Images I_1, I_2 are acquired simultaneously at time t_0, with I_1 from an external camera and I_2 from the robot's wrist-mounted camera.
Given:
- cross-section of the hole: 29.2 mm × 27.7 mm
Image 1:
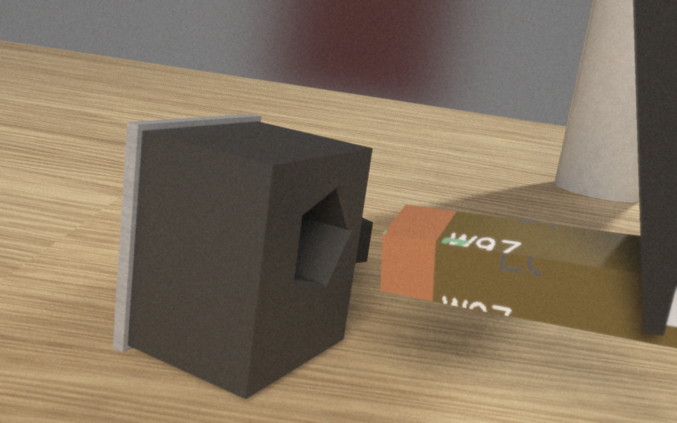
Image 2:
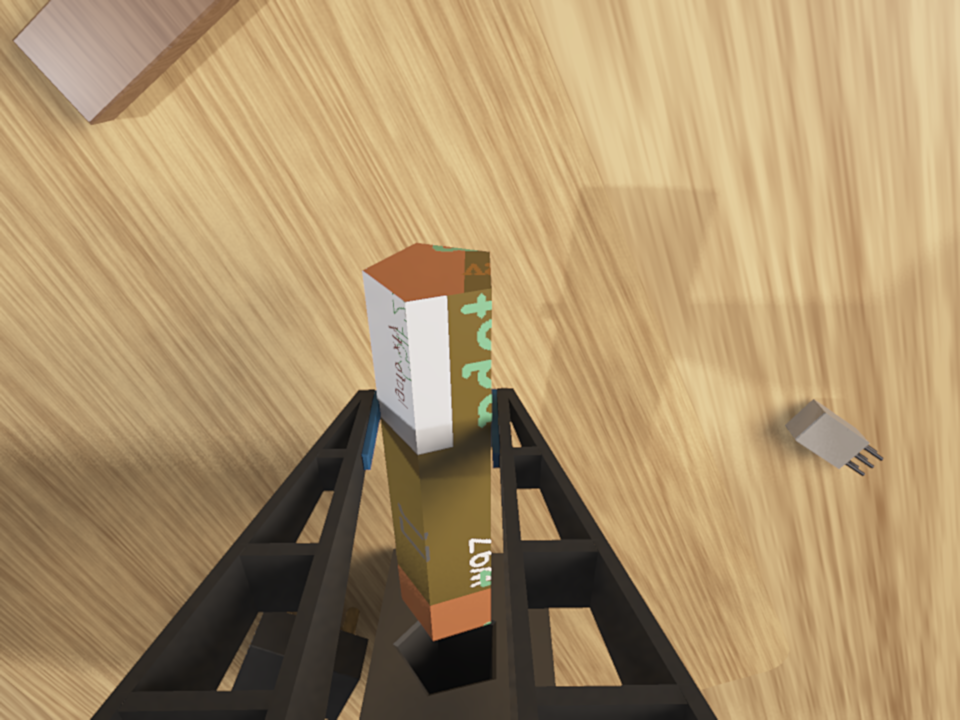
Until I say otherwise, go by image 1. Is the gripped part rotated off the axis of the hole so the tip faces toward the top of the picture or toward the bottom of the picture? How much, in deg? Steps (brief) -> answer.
Tip at (398, 252)
50 mm back along its center line: (591, 284)
If it were straight, that would be at (586, 309)
The difference has a component of 25.6 px toward the top of the picture
At about 4.22 px/mm, that's 25.6 / 4.22 = 6.1 mm
Its rear end leans asin(6.1 / 50) = 7° that way, so its tip points toward the bottom of the picture
So: 7° down
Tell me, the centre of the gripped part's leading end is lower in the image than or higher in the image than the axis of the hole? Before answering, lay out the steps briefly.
Tip at (398, 252), hole at (323, 240)
Gap along the axis ≈ 23.2 mm
Pushed straight in, it lands at (325, 230)
Its miss has a component of 10.0 px toward the top of the picture
Scale that way ≈ 3.53 px/mm
Offset = 10.0 / 3.53 = 2.8 mm
So: Higher
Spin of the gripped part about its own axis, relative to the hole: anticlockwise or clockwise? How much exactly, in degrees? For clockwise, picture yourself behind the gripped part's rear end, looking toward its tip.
2° anticlockwise
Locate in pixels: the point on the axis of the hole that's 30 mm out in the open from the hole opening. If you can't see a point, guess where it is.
(419, 270)
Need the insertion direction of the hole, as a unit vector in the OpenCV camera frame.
[-0.85, -0.24, 0.46]
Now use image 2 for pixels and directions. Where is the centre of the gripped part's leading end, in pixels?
(450, 597)
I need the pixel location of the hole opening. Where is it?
(450, 646)
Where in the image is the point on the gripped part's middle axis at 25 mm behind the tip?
(447, 534)
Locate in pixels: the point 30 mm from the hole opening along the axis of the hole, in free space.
(451, 570)
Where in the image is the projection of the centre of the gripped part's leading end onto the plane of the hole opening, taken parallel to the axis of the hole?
(449, 655)
